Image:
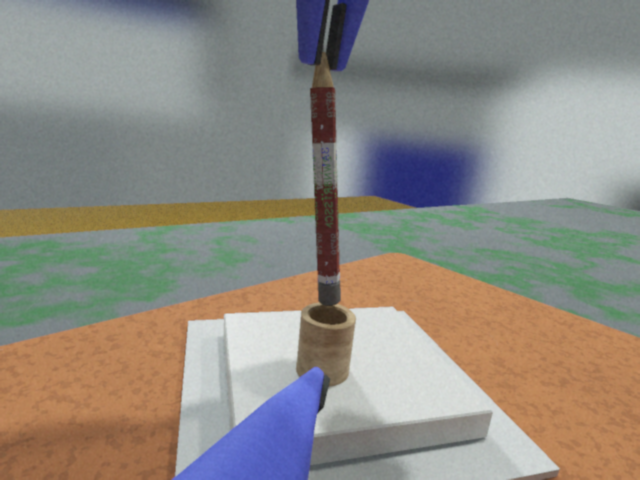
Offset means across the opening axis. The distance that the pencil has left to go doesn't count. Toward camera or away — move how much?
6.3 mm toward the camera.

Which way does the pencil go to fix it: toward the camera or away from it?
Toward the camera, 6.3 mm.

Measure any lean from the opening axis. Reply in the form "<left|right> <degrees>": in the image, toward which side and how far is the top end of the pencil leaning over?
left 7

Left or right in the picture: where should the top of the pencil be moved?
Right
